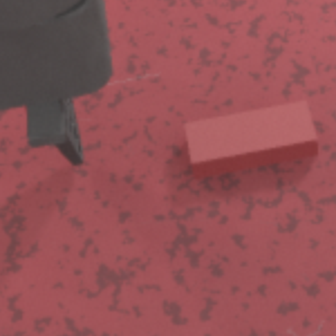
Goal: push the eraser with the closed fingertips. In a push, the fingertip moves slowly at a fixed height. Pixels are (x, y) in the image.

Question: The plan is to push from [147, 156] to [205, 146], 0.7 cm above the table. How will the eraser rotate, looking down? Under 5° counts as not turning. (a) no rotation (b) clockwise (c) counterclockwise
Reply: a

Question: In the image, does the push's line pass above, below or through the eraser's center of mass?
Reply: Through it

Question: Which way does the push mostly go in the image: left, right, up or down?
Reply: right
